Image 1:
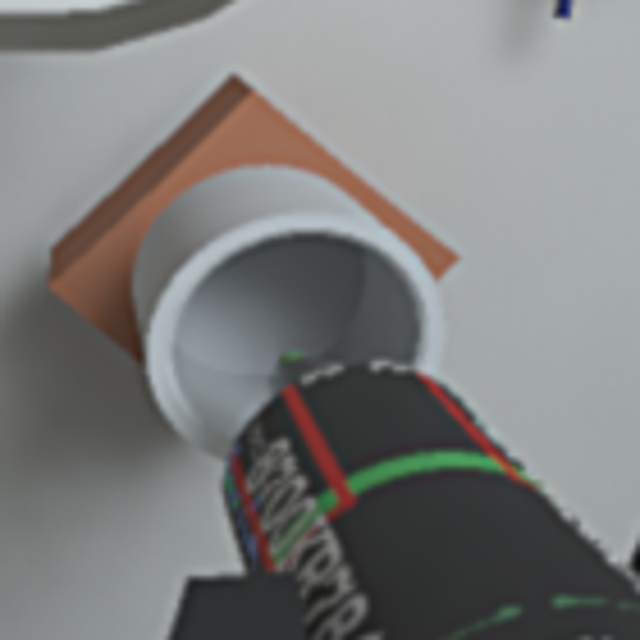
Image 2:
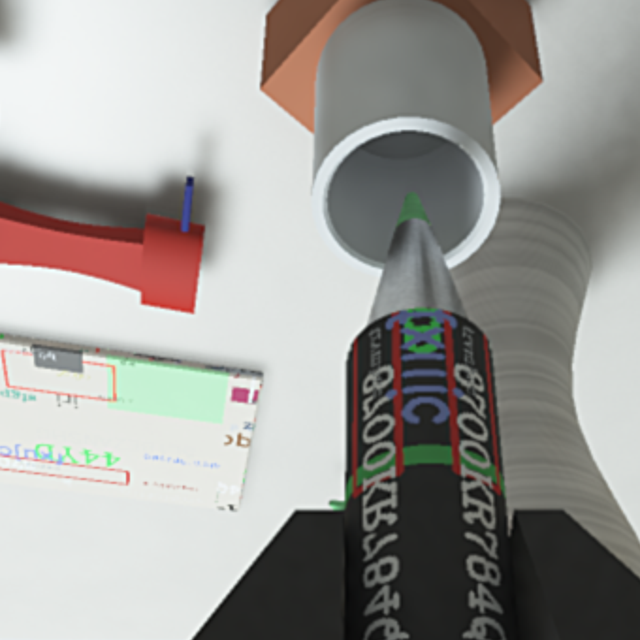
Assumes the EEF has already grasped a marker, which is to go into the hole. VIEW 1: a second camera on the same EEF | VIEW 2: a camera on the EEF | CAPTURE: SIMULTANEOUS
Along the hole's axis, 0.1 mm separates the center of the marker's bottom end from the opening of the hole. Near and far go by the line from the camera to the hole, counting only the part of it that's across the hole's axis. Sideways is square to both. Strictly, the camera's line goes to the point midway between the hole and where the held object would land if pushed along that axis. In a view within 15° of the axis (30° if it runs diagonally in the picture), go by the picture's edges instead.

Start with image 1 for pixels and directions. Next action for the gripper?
It's lined up and straight, so push it straight in.
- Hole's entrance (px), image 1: (298, 345)
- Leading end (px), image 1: (289, 360)
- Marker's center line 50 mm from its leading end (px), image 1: (415, 578)
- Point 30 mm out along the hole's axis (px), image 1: (364, 452)
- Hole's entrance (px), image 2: (405, 205)
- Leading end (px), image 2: (411, 197)
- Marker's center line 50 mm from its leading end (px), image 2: (424, 489)
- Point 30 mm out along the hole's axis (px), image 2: (411, 365)
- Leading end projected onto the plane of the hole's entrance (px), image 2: (411, 196)
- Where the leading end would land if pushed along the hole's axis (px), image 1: (288, 360)

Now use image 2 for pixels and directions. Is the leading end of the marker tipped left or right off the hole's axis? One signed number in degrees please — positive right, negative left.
0
